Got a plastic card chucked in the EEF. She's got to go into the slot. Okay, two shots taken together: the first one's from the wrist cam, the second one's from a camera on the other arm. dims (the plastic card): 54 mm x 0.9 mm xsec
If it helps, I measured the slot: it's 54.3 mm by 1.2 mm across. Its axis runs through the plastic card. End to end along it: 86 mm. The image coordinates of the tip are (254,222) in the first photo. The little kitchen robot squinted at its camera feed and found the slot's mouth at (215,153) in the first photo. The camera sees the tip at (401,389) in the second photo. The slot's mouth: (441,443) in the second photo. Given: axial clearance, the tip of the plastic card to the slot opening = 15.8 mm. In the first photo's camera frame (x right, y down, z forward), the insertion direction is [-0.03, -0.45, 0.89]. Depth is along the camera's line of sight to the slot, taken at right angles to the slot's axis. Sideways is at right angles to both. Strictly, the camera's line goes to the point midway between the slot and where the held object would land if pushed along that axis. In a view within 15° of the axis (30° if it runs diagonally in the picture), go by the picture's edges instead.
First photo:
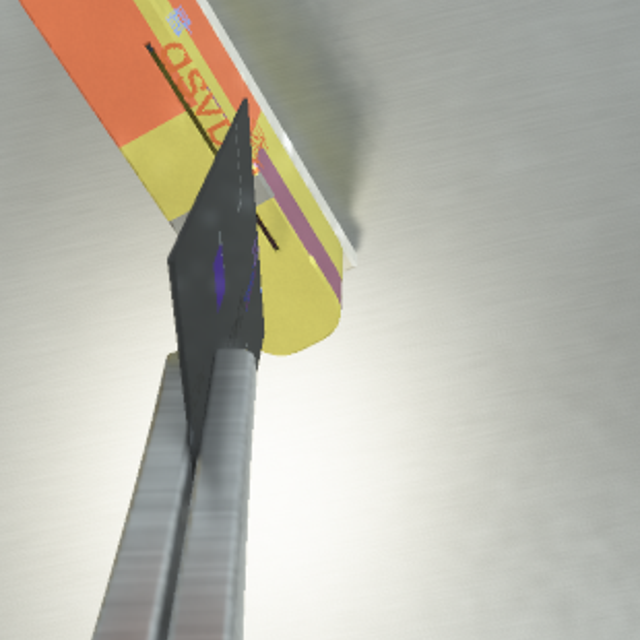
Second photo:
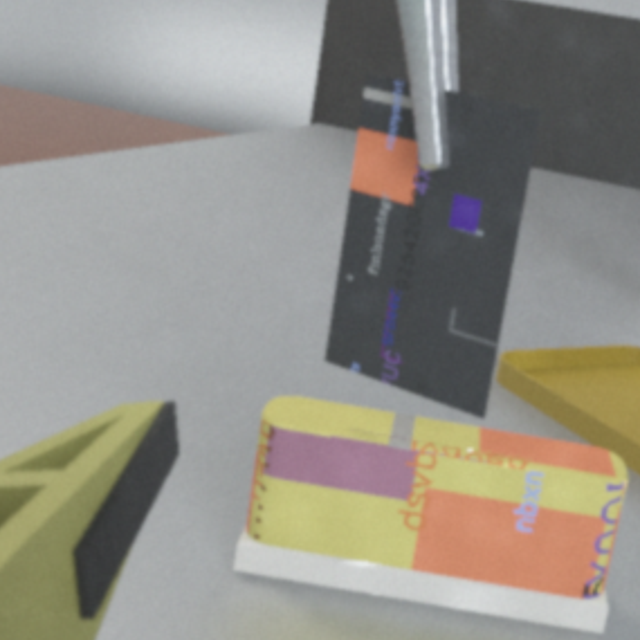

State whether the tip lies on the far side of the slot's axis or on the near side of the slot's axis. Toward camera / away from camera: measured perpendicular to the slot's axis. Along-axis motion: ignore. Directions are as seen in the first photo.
far side

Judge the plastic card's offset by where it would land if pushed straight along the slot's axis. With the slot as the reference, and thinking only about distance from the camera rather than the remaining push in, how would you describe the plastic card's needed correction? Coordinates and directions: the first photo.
Closer to the camera

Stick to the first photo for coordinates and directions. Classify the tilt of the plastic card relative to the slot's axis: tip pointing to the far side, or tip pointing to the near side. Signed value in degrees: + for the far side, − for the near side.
0.0

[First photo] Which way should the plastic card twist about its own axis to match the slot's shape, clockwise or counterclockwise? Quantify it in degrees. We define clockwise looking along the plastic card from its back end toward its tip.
27.6 degrees counterclockwise

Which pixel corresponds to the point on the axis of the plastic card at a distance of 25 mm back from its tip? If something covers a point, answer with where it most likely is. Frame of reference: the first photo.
(242,267)

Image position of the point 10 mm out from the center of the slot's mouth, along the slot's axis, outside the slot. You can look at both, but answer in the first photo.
(209,166)

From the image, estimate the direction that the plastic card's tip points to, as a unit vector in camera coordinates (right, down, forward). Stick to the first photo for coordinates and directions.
[-0.03, -0.45, 0.89]

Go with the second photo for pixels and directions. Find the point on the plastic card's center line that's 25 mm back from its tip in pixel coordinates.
(415,305)

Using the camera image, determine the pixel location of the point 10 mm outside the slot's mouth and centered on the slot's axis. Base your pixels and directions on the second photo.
(447,411)

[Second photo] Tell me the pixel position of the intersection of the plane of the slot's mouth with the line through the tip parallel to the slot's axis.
(393,440)

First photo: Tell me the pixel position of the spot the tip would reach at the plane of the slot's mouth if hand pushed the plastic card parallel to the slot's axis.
(261,198)
